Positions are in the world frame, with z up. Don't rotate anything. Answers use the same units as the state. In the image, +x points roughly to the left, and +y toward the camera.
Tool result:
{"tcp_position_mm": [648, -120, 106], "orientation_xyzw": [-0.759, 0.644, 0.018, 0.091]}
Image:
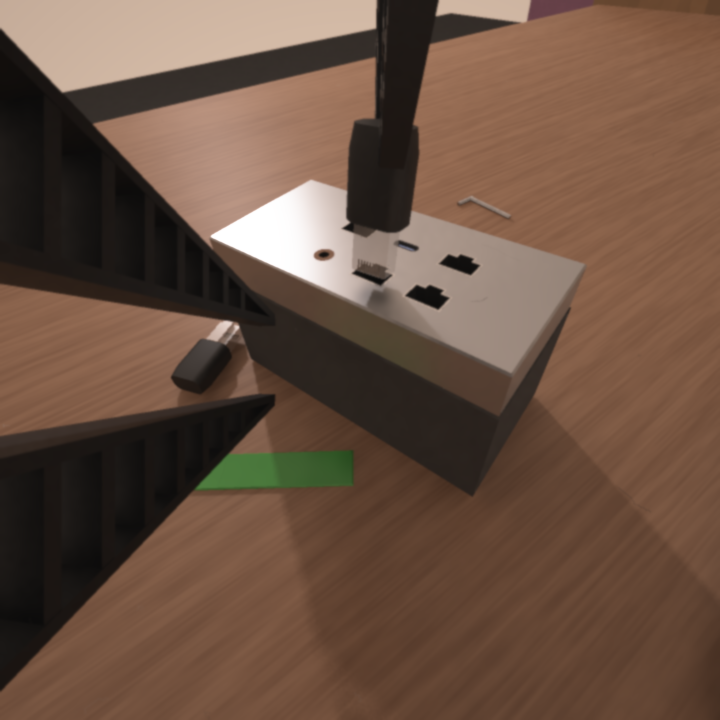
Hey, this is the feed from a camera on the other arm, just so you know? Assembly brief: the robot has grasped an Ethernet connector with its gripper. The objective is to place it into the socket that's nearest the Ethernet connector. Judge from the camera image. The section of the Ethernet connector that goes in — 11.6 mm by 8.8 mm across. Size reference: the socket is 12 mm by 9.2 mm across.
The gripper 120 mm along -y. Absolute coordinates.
[648, -240, 106]

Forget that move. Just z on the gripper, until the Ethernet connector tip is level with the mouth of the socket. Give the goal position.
[648, -120, 101]
